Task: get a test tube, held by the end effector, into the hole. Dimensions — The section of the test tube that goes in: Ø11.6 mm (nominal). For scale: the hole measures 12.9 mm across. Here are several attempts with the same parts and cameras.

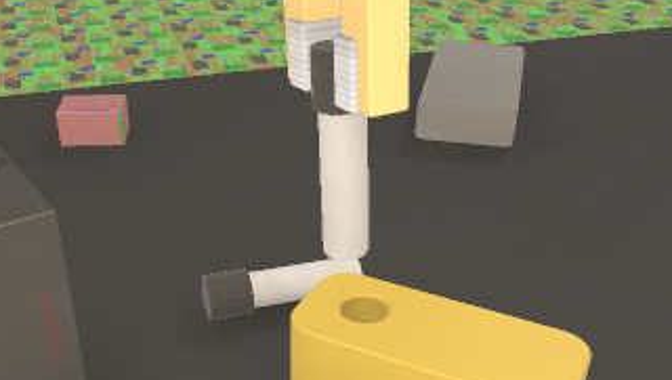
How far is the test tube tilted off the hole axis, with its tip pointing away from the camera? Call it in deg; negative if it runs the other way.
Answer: -6
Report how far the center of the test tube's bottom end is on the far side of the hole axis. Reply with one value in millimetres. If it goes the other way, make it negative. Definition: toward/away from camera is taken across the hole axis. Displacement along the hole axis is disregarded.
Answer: -2.9
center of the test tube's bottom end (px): (346, 251)
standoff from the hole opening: 19.1 mm

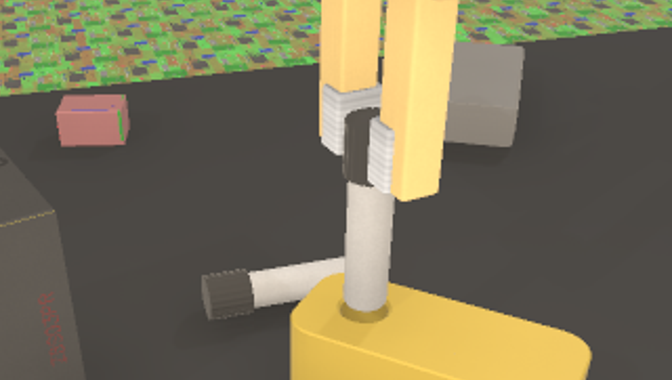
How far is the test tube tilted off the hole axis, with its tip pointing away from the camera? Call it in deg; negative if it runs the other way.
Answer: 0
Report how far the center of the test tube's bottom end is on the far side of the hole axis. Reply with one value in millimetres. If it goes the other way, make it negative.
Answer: 0.0
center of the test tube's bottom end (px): (364, 300)
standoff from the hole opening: 2.3 mm

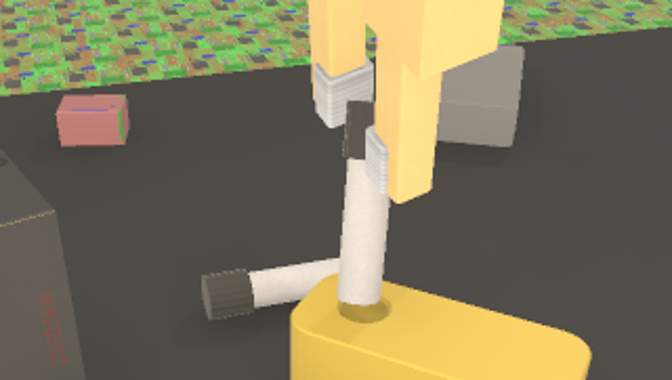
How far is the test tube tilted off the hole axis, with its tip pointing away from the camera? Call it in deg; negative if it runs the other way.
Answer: -21
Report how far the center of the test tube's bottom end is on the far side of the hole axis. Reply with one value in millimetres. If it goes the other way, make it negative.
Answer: -1.2
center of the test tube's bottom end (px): (358, 300)
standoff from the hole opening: 3.0 mm

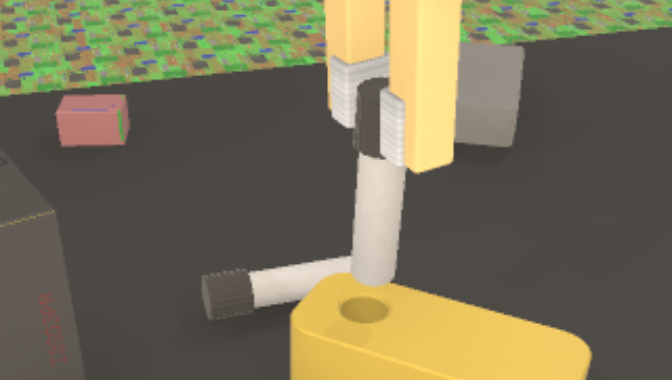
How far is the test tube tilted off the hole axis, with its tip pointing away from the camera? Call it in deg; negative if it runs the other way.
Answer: +1
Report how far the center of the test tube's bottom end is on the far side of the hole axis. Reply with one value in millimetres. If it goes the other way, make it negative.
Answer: +1.1
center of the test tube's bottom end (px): (372, 274)
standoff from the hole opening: 9.7 mm

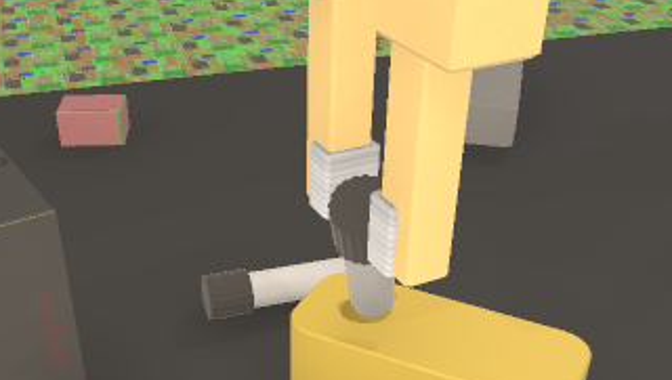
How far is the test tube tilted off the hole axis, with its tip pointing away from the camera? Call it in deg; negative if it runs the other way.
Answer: +34
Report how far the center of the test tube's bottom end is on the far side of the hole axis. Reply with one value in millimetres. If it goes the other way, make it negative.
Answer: -6.2
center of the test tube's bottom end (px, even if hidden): (373, 298)
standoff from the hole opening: 7.3 mm

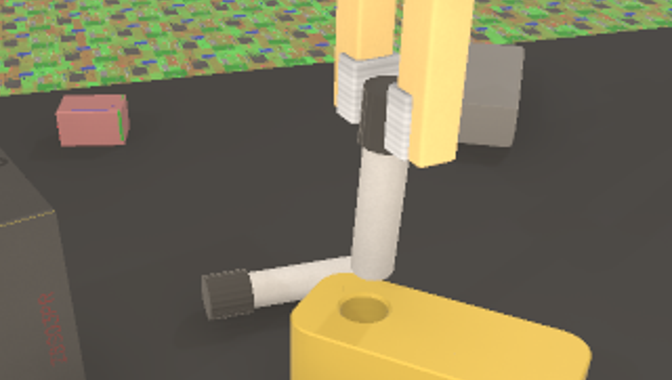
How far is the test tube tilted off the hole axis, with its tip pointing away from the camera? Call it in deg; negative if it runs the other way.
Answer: +1
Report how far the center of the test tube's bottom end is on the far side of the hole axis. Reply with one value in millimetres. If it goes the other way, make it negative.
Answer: +5.7
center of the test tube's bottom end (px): (371, 269)
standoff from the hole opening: 8.4 mm

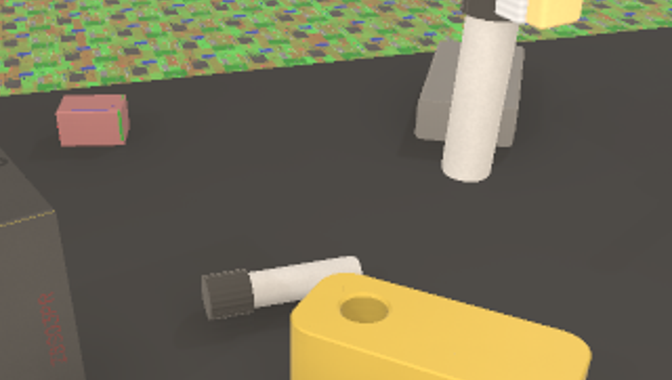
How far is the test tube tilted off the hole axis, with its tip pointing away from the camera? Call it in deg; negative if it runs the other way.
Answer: -2
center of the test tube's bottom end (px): (465, 172)
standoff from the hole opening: 41.0 mm

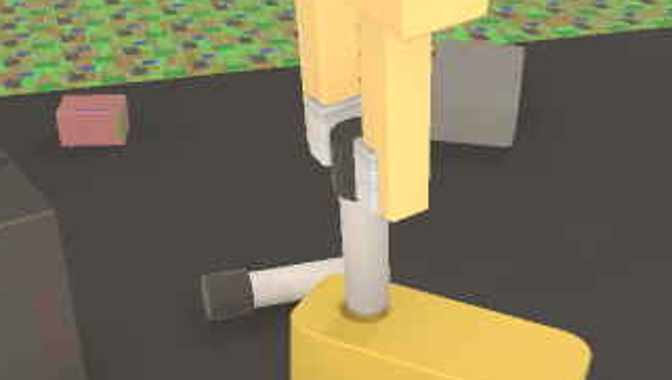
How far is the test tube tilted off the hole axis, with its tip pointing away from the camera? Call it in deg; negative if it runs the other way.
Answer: +7
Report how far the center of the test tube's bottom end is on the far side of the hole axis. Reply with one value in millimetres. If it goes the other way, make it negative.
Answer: -1.3
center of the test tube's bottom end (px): (367, 301)
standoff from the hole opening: 3.0 mm
